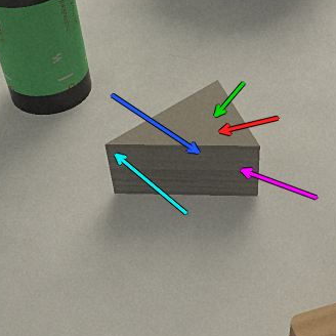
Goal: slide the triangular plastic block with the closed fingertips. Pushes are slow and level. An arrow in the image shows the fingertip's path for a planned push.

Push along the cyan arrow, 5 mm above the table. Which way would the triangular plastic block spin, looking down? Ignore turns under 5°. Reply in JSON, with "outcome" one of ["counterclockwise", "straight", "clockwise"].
{"outcome": "clockwise"}
